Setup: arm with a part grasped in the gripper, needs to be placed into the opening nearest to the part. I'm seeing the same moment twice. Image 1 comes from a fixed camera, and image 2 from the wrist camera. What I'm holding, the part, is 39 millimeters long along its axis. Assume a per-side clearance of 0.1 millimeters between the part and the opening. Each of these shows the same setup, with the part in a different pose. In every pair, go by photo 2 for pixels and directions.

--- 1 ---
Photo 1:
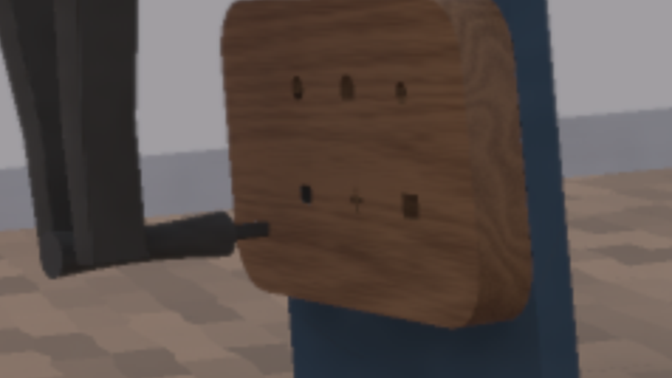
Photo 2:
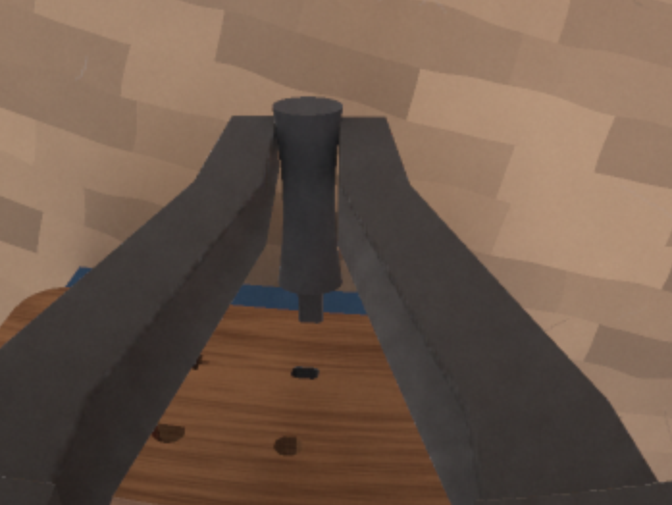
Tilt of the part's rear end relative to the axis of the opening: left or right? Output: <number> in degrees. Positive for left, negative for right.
0
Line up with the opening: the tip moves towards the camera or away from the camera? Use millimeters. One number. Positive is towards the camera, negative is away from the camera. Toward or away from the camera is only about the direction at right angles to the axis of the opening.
4.8
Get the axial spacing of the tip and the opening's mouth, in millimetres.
8.0 mm

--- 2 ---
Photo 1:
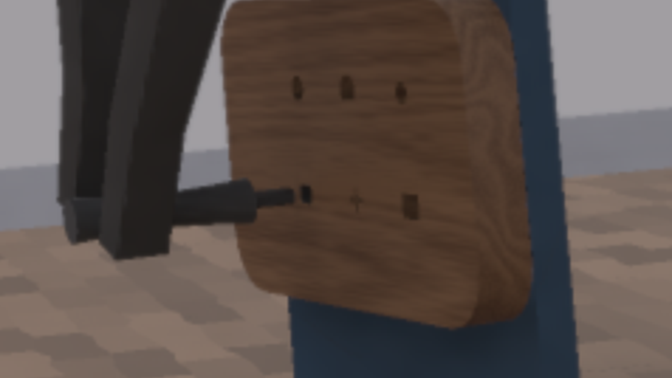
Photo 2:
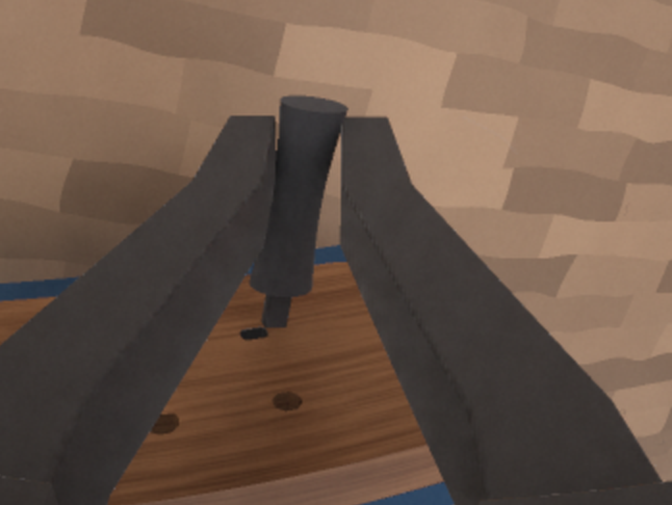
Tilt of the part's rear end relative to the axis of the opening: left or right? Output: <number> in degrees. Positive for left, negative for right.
-9
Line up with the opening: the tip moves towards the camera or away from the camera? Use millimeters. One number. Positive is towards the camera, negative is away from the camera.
1.2
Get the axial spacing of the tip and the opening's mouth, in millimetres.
1.1 mm

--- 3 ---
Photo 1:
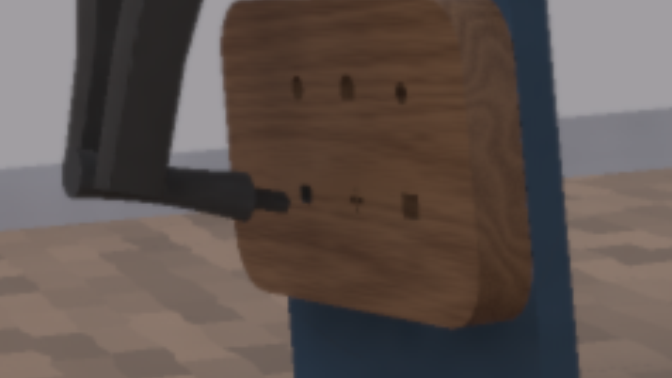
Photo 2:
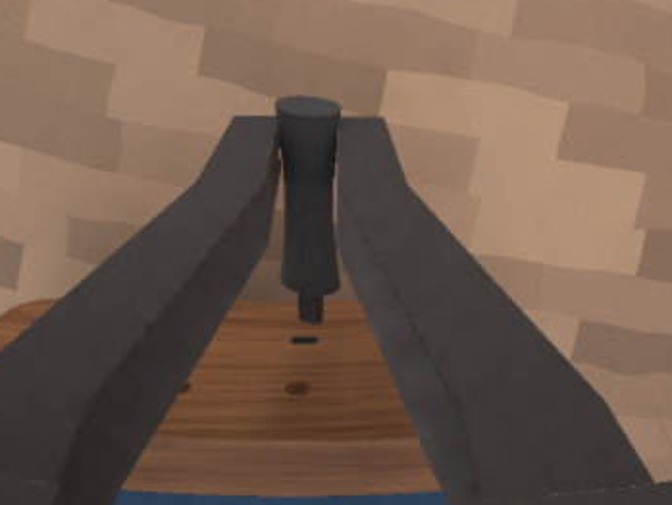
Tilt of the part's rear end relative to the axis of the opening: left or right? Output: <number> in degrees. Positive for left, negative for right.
-1
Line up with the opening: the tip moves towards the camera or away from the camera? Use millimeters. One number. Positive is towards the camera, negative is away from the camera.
1.0
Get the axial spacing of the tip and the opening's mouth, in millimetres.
3.4 mm

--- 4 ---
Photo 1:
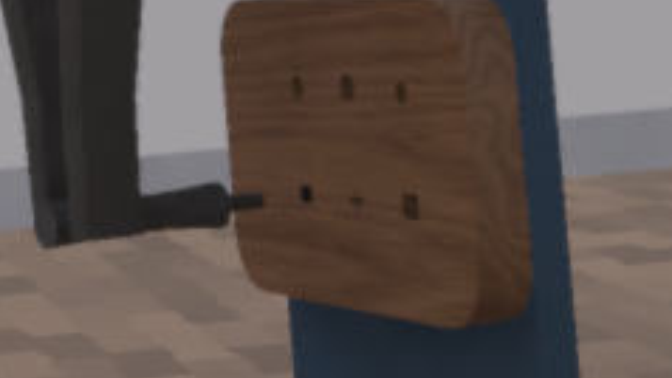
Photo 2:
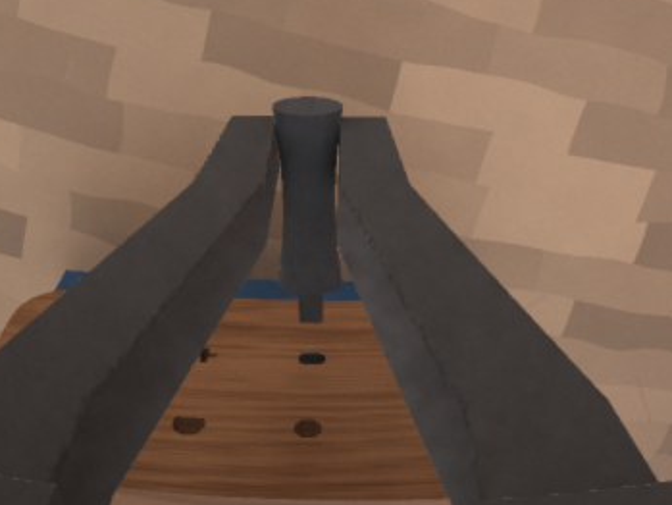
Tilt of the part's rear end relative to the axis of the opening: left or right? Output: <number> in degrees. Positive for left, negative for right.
0
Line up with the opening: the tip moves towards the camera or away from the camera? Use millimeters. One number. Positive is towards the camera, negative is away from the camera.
0.0
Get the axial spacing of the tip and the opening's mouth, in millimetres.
8.7 mm

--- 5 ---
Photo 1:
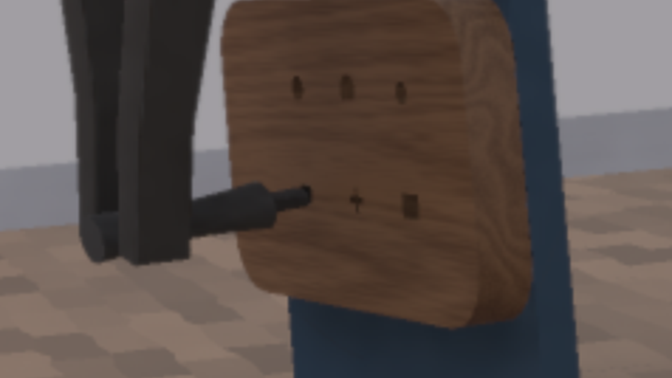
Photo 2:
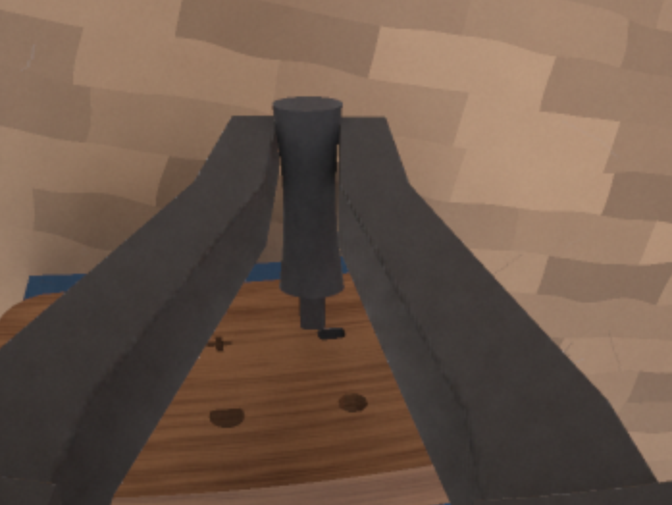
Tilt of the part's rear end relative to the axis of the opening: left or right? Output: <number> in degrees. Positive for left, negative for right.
1
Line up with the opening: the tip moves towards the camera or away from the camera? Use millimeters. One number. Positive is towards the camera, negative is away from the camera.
-0.5
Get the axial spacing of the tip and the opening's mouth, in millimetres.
2.1 mm

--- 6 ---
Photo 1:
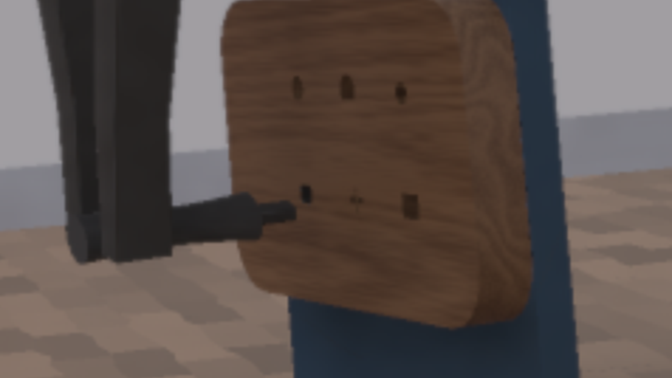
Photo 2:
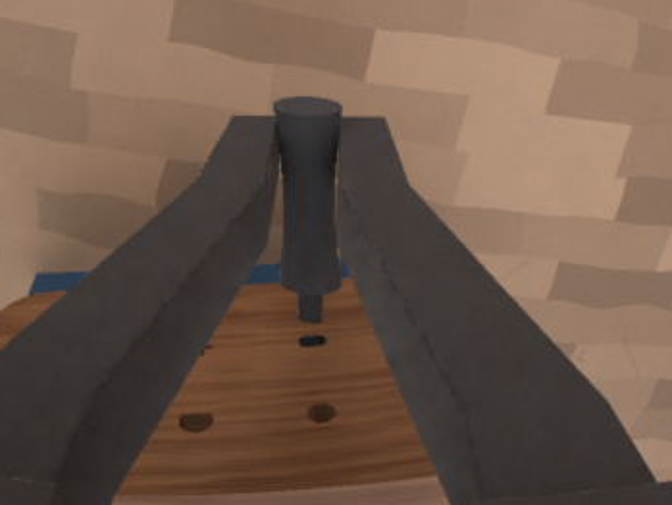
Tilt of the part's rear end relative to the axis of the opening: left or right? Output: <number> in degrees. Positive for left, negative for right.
-2
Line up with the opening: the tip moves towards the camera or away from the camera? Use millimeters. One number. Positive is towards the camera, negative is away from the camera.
2.4
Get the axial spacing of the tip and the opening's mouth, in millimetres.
2.9 mm
